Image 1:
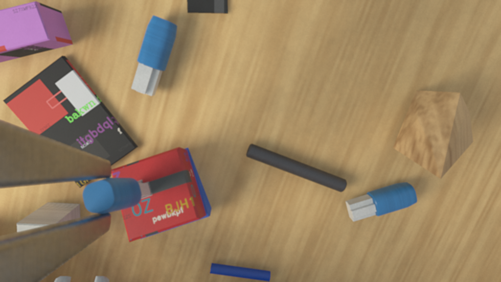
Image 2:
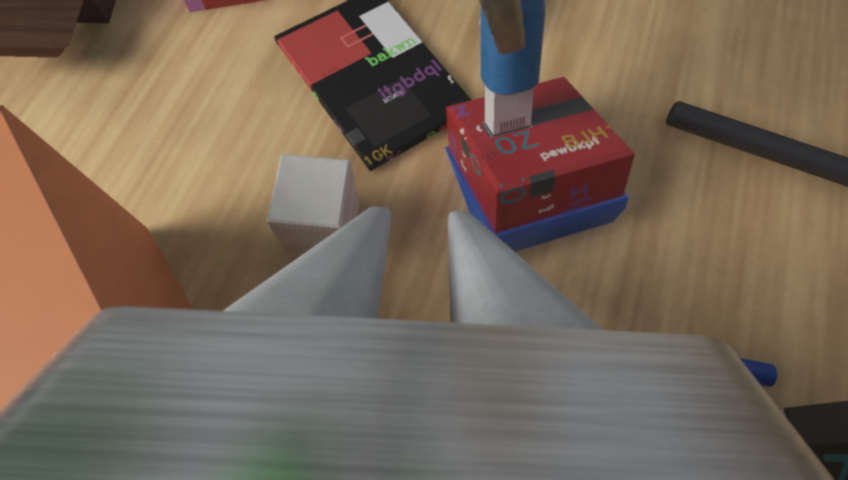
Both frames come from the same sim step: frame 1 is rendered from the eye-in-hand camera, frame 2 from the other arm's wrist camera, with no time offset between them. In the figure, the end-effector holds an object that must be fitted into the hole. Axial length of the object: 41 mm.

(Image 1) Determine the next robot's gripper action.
It's lined up and straight, so push it straight in.

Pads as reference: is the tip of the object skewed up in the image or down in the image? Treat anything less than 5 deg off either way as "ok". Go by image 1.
ok
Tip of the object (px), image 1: (139, 191)
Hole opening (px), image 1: (139, 192)
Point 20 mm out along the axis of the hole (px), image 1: (122, 193)
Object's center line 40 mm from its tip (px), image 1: (98, 196)
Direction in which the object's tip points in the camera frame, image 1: [0.06, 0.12, 0.99]
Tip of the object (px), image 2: (507, 124)
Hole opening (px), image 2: (507, 124)
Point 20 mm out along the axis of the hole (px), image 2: (509, 63)
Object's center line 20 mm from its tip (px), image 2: (510, 63)
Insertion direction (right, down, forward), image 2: [0.08, 0.65, 0.75]
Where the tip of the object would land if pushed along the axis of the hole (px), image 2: (507, 124)
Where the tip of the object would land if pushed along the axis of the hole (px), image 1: (139, 191)
